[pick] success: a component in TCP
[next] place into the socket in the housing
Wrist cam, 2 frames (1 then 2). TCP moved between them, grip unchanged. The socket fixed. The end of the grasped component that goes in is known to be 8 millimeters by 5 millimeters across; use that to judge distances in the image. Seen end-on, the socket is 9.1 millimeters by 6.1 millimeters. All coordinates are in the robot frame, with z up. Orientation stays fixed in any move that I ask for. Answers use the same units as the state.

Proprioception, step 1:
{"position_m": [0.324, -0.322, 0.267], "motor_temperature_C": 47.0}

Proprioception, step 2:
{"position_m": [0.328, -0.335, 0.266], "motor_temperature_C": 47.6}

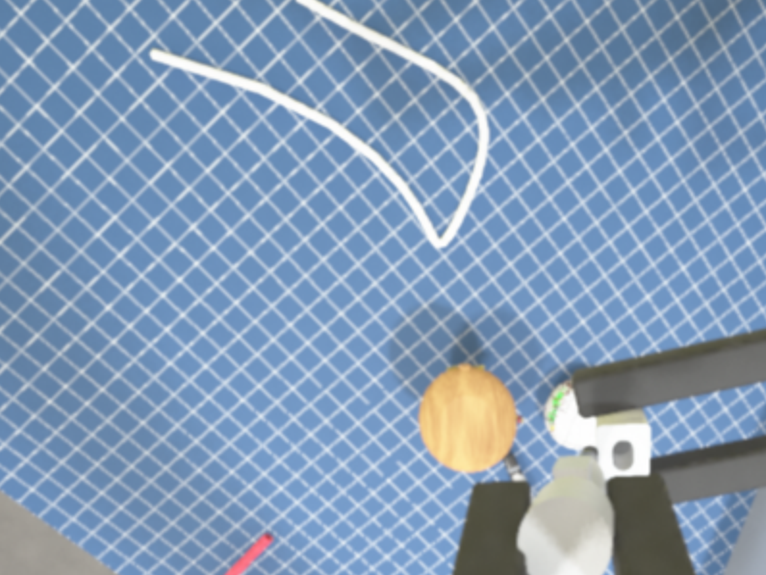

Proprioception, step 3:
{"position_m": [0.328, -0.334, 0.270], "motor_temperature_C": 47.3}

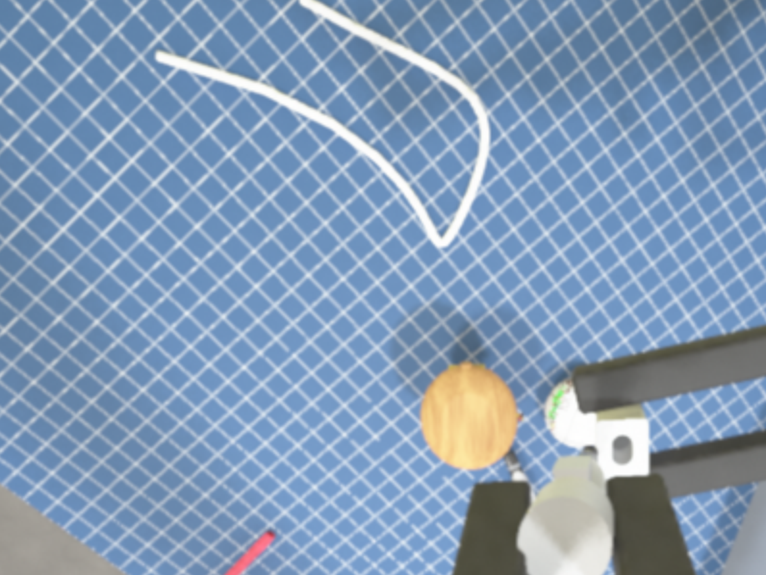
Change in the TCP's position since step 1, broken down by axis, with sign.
[0.004, -0.012, 0.003]
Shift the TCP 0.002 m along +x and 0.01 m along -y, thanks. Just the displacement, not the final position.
[0.002, -0.010, 0.000]
